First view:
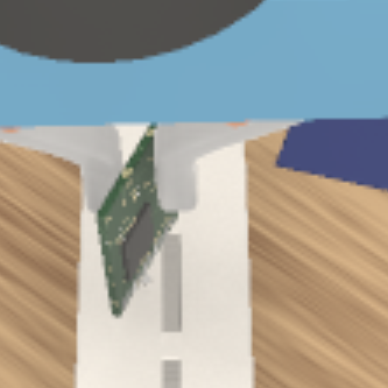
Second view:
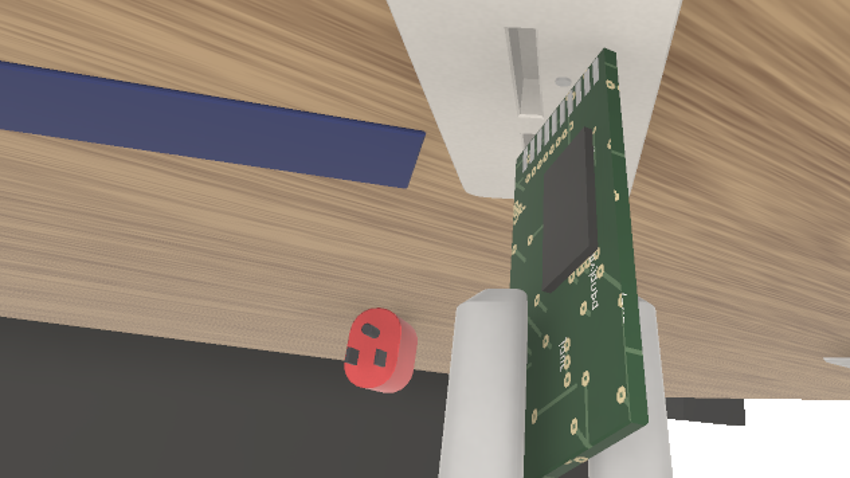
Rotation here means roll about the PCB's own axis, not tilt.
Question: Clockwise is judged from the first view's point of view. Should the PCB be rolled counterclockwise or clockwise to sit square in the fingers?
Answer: counterclockwise
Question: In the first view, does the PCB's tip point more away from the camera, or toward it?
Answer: away
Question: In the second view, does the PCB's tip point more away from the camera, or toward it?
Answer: away
